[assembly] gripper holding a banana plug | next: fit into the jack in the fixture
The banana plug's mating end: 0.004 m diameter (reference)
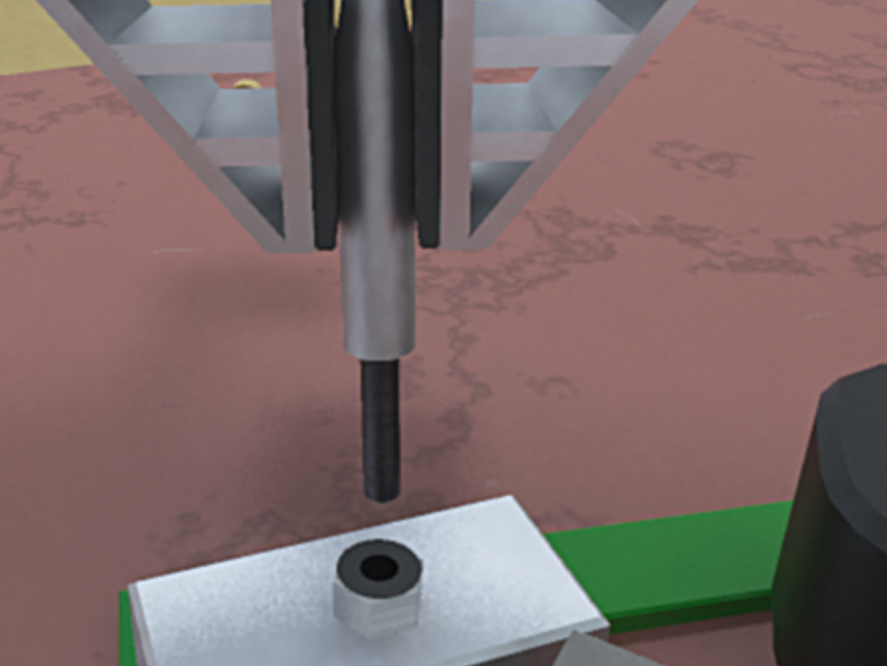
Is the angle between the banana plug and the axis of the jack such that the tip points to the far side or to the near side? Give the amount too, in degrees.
Near side, 4.8°
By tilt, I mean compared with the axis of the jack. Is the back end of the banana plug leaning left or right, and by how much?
Left, 2.3°
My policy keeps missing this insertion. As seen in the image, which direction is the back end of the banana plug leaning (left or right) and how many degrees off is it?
Left, 2.3 degrees
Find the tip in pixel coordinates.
[382, 496]
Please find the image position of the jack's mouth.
[379, 568]
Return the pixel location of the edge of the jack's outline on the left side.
[359, 567]
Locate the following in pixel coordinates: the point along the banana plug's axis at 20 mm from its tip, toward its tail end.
[379, 325]
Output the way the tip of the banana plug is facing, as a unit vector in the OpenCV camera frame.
[0.02, 0.92, 0.40]
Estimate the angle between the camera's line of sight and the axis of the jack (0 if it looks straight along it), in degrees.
47.4°
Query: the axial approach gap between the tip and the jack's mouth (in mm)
10 mm
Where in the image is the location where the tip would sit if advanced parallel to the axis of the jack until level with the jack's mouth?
[380, 568]
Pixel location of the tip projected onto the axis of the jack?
[381, 495]
